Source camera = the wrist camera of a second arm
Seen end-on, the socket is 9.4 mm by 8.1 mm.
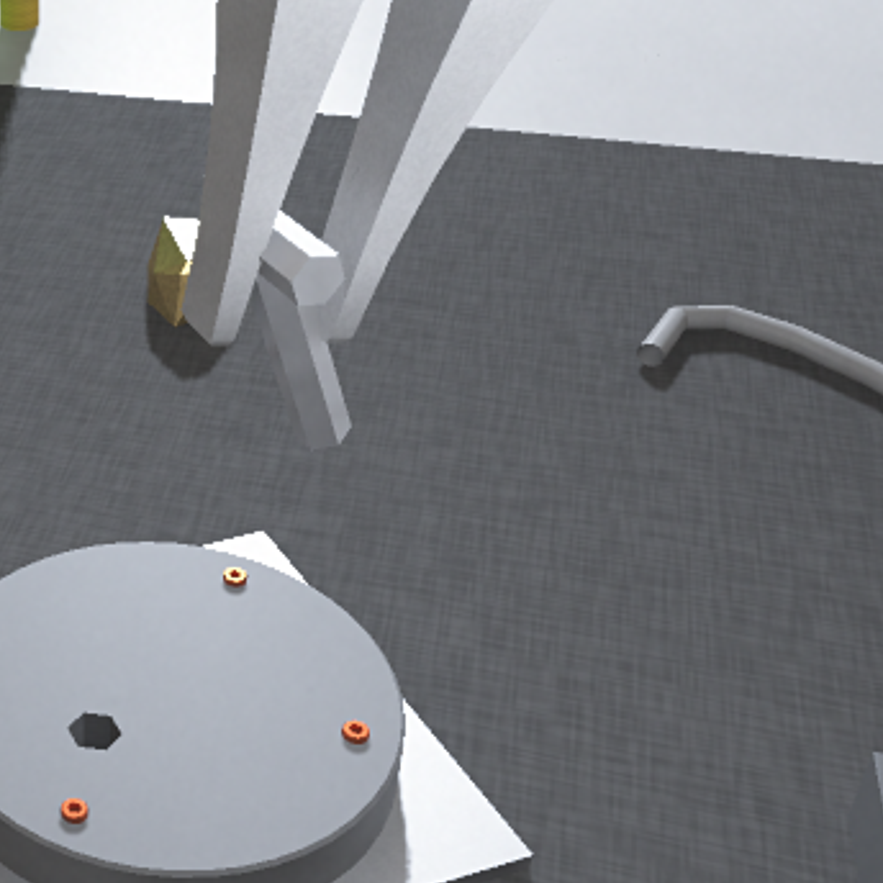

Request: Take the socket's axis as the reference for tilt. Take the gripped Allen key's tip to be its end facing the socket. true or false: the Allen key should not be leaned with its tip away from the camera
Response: true

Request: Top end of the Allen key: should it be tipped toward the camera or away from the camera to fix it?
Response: away

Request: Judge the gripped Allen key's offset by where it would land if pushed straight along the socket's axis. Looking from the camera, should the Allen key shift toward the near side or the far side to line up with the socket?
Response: Near side

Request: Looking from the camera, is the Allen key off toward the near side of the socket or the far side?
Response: Far side

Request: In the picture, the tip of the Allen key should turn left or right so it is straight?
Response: left

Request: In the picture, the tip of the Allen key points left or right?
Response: right

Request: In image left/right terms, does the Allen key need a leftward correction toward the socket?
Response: Yes

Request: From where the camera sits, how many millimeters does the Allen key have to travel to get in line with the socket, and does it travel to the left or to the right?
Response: 32.8 mm, to the left

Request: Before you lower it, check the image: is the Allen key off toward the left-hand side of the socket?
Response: No
